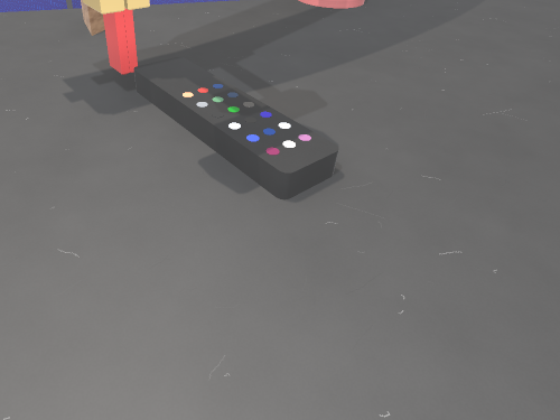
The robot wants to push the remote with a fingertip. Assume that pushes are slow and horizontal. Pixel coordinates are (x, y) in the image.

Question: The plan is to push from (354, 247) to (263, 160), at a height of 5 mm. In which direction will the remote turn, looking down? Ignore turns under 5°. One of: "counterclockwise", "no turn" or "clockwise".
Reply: no turn
